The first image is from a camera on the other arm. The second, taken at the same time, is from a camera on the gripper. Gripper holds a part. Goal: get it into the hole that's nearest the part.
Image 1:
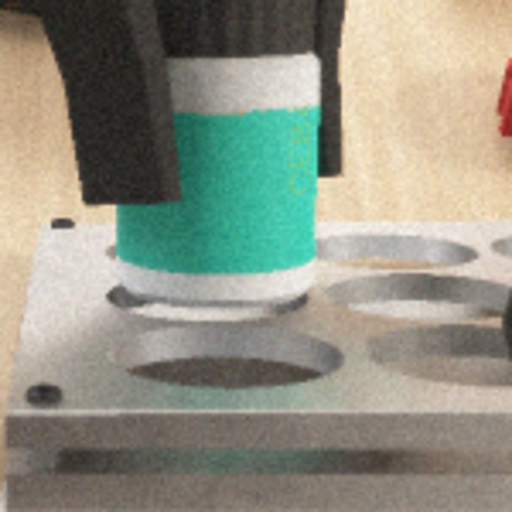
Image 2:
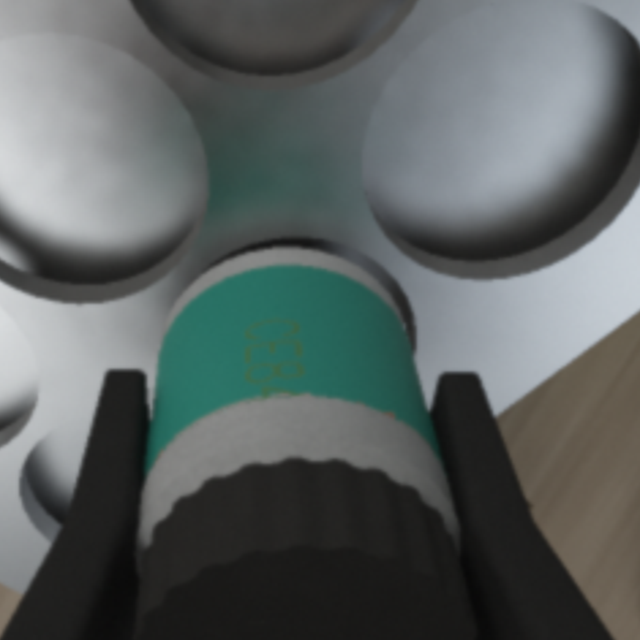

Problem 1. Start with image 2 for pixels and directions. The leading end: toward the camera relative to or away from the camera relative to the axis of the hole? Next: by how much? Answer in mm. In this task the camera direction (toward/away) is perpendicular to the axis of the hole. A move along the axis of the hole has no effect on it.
toward, 0.7 mm
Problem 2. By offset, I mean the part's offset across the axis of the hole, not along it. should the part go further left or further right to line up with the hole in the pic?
further right
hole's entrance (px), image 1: [207, 296]
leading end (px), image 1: [214, 288]
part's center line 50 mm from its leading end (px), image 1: [217, 17]
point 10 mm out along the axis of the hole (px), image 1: [207, 243]
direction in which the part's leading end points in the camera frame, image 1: [0.01, 0.98, 0.19]
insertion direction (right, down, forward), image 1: [0.01, 0.98, 0.19]
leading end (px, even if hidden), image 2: [282, 351]
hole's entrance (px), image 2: [291, 350]
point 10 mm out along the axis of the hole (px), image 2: [294, 389]
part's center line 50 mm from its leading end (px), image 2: [301, 616]
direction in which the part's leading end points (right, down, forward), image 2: [0.01, -0.63, 0.78]
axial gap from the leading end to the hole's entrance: 1.3 mm
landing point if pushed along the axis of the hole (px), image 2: [282, 346]
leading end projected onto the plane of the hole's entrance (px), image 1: [214, 295]
